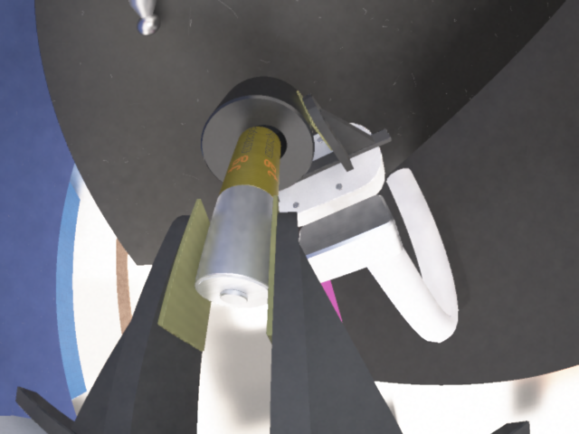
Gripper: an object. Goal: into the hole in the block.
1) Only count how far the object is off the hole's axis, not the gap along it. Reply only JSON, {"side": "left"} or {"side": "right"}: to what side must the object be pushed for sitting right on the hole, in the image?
{"side": "right"}
